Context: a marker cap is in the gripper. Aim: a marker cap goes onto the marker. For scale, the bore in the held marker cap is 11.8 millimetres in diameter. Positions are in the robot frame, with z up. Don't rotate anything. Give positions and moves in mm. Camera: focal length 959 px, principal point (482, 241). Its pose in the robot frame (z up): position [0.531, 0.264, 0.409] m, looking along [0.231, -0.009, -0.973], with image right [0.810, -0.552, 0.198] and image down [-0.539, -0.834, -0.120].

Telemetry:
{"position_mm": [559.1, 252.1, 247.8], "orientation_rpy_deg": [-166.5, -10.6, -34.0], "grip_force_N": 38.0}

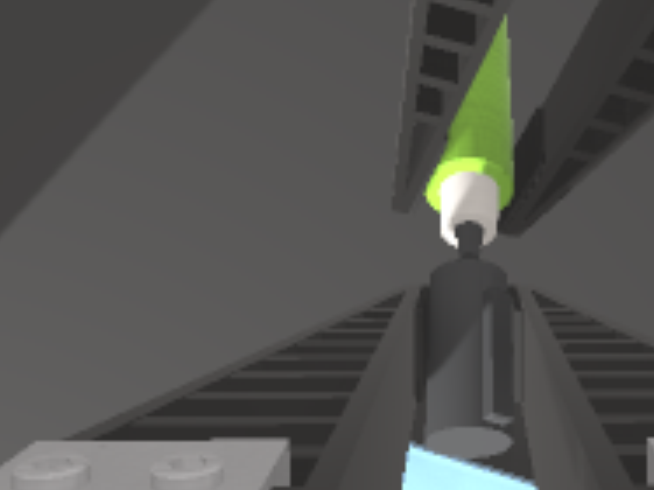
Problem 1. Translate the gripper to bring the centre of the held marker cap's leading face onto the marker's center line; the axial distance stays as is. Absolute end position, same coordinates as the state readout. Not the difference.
[559.2, 252.0, 247.8]
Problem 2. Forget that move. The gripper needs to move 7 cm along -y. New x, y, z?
[559.1, 182.1, 247.8]
